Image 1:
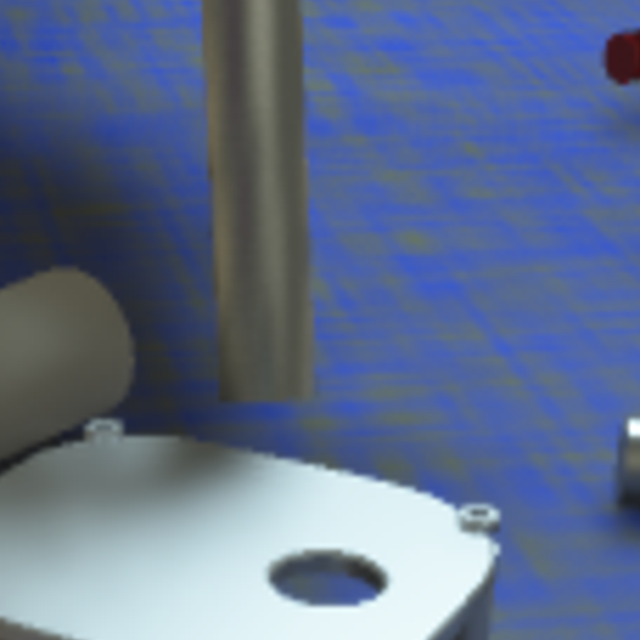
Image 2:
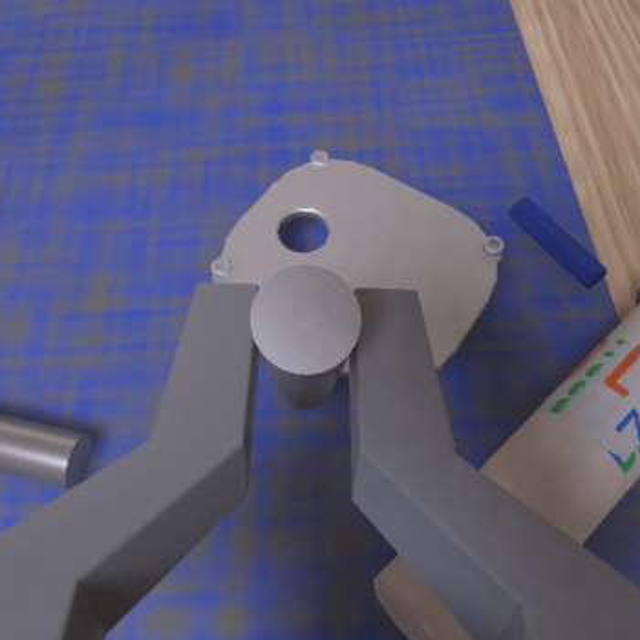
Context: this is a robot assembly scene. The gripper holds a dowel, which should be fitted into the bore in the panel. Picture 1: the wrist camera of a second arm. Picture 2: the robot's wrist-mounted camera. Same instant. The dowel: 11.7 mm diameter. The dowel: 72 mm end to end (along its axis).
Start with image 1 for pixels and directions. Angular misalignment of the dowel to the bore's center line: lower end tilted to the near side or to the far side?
Near side
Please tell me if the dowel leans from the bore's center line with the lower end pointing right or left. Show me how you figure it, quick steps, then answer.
Lower end at (267, 398)
30 mm back along its center line: (257, 144)
If it were straight, that would be at (279, 155)
The difference has a component of 24.7 px left
At about 8.64 px/mm, that's 24.7 / 8.64 = 2.9 mm
Its tail end leans asin(2.9 / 30) = 6° that way, so its lower end points right
Answer: Right
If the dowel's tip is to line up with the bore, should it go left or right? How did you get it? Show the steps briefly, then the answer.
Lower end at (267, 398), bore at (327, 577)
Gap along the axis ≈ 3.5 mm
Pushed straight in, it lands at (266, 424)
Its miss has a component of 68.6 px left
Scale that way ≈ 8.84 px/mm
Offset = 68.6 / 8.84 = 7.8 mm
Answer: Right
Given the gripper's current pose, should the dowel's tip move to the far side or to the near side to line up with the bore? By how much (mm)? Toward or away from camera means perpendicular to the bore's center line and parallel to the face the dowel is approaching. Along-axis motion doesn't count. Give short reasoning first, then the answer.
Image 1: lower end at (267, 398), bore at (327, 577)
Image 2: lower end at (303, 380), bore at (303, 230)
Let g be the gap along the axis, d the offset away from image 1's camera, and s the offset to the right in image 1
s ≈ -7.8 mm
In image 1 it looks 21.2 mm out along the axis: 0.88 g + 0.47 d + 0.01 s = 21.2
In image 2 it looks -30.0 mm out along the axis: 0.59 g - 0.79 d + 0.19 s = -30.0
Solving: g = 3.5 mm, d = 38.7 mm
Answer: 38.7 mm to the near side
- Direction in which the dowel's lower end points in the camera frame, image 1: [0.08, 0.98, 0.18]
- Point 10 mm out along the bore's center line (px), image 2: (302, 203)
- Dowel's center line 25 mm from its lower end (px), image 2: (303, 366)
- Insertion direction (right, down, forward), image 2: [0.06, 0.58, 0.81]
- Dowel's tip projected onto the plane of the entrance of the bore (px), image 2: (304, 387)
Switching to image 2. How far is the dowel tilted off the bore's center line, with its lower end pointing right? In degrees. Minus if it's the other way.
-1
